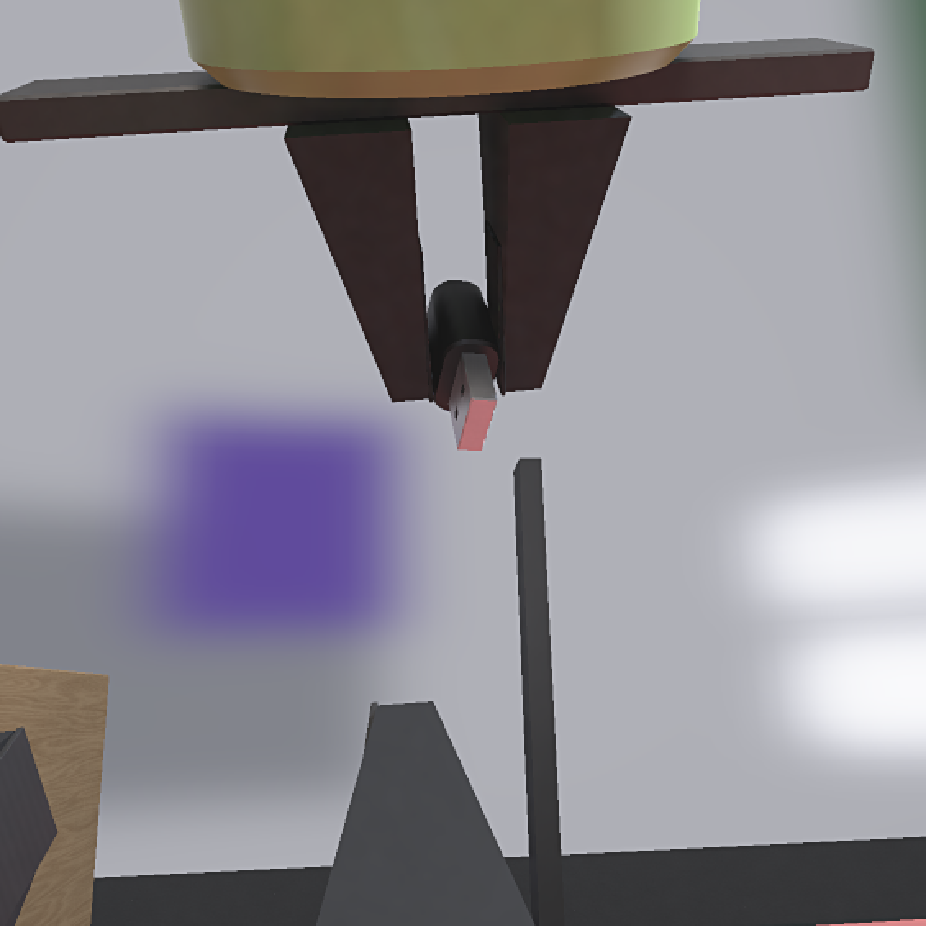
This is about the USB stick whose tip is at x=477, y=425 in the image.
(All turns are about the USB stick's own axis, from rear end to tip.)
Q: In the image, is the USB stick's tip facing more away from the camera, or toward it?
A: toward
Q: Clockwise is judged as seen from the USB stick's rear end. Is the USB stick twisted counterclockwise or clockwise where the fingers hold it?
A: counterclockwise
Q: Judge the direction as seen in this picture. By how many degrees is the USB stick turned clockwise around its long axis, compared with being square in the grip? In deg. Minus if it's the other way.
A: 12.8
